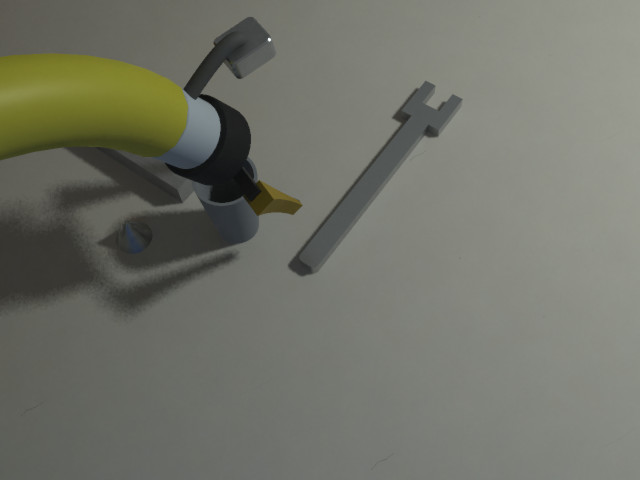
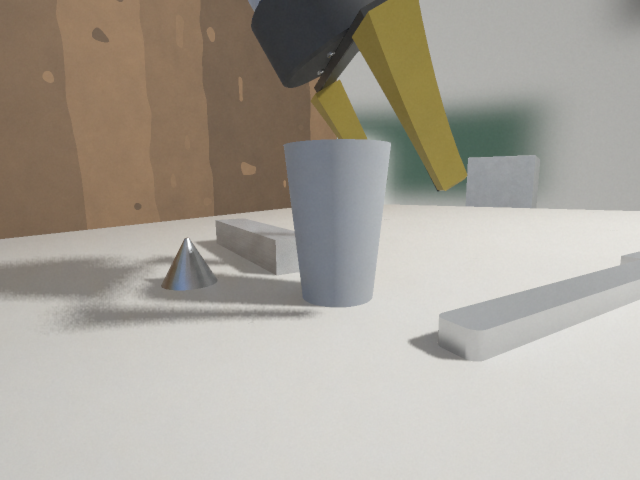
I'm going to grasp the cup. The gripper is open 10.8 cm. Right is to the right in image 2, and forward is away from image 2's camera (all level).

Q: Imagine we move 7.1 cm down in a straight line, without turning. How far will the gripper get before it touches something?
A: About 3.6 cm
